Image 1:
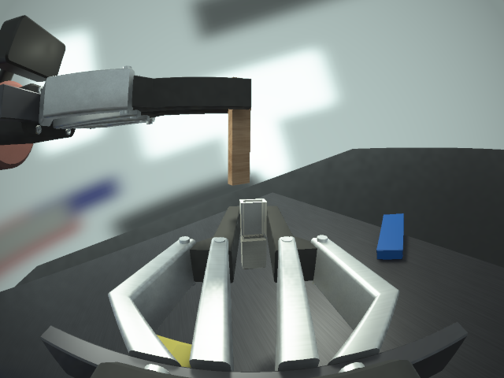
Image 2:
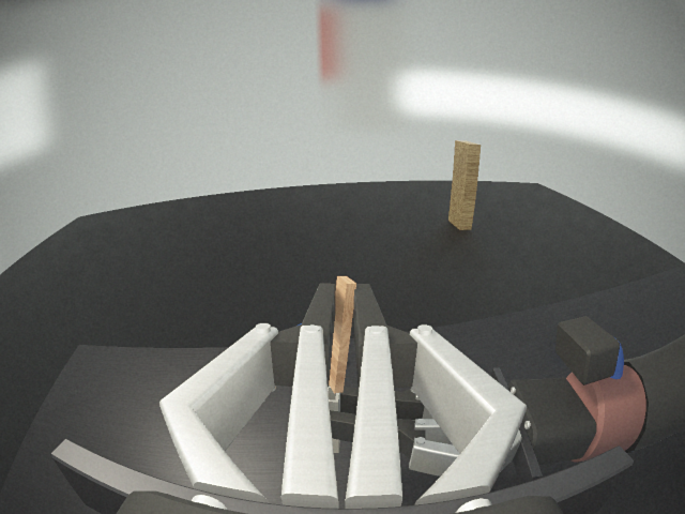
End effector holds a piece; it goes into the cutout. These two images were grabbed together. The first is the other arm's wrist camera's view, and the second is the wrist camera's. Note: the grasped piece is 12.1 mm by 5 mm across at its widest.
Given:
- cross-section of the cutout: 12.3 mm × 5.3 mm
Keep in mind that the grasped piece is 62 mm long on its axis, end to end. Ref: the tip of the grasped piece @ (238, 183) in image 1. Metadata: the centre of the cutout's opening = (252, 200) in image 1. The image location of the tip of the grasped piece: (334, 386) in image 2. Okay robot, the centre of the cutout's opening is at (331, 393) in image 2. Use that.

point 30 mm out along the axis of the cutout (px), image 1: (252, 152)
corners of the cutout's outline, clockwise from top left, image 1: (242, 200), (261, 199), (263, 201), (243, 202)
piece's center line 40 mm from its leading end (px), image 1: (239, 115)
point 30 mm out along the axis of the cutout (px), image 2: (330, 350)
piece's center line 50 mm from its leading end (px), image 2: (344, 302)
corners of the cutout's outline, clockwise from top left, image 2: (328, 387), (337, 387), (335, 400), (326, 399)
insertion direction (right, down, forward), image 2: [0.00, 0.98, 0.20]
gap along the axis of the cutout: 11.9 mm
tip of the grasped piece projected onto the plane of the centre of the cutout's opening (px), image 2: (335, 402)
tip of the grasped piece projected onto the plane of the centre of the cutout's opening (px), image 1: (239, 202)

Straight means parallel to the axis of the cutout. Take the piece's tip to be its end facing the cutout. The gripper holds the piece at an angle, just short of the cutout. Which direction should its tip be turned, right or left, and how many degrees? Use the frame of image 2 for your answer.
Right, 6 degrees

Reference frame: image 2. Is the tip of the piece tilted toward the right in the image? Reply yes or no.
no

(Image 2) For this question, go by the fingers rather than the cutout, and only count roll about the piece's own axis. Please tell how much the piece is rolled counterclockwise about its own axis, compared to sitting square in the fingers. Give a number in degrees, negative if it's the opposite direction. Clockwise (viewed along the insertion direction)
+22

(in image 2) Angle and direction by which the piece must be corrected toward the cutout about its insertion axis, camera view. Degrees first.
26° clockwise

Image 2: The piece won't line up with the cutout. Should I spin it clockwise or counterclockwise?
Spin it 26° clockwise.

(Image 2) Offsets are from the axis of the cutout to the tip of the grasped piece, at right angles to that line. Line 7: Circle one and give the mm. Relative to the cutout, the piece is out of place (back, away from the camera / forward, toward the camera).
Forward, toward the camera, 9.0 mm

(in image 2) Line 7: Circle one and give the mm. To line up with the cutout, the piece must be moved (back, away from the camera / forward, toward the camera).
Back, away from the camera, 9.0 mm
